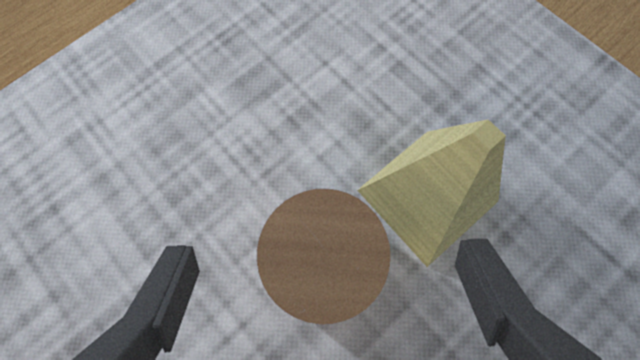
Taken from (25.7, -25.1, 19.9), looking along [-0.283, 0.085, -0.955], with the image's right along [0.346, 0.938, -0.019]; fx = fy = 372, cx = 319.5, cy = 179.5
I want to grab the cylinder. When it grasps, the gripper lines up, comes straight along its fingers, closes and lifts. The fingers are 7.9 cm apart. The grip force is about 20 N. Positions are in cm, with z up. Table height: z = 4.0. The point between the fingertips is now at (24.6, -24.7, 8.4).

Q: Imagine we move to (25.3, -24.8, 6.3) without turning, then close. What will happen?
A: It's held firmly, and lifts cleanly.

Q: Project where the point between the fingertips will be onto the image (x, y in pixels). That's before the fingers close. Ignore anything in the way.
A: (330, 280)

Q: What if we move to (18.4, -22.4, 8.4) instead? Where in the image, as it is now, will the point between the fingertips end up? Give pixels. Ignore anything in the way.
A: (325, 66)

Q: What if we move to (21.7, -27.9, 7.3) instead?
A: (210, 211)

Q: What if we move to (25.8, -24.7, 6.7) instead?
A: (338, 292)

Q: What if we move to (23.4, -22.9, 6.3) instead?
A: (360, 213)
